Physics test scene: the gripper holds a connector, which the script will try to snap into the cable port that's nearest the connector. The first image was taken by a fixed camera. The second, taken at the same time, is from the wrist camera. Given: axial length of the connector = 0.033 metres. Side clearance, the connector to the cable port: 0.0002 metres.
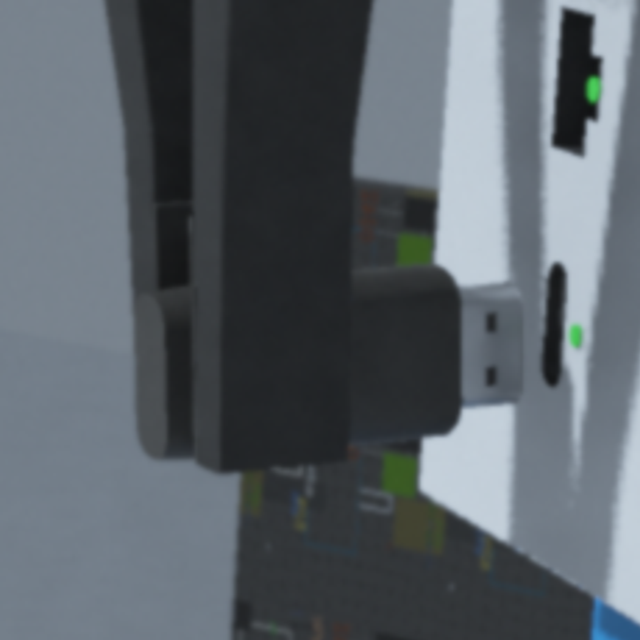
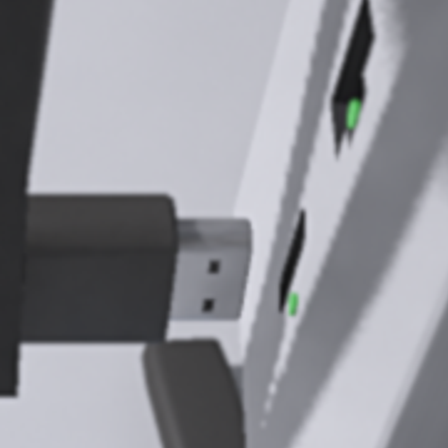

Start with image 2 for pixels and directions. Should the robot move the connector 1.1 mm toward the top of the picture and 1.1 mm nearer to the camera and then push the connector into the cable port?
No. Tilt the connector's tail end 5.8° toward the top of the picture, pivoting on its tip. Then make that move, and guide it straight in.
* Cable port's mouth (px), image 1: (554, 324)
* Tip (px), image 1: (512, 342)
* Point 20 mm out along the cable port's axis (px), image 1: (336, 325)
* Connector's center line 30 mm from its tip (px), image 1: (189, 373)
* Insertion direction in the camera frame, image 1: [0.94, -0.01, 0.35]
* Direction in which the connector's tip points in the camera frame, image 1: [0.91, -0.09, 0.40]
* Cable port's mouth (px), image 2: (292, 261)
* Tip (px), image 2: (244, 269)
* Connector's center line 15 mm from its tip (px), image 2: (70, 270)
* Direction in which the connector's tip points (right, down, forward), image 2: [1.00, 0.00, 0.00]
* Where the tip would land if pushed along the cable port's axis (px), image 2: (288, 274)
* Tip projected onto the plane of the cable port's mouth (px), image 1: (553, 342)
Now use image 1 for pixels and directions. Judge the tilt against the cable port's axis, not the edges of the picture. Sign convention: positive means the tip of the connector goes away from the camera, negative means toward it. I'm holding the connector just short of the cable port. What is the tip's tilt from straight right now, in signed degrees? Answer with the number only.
3.6
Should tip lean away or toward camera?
toward
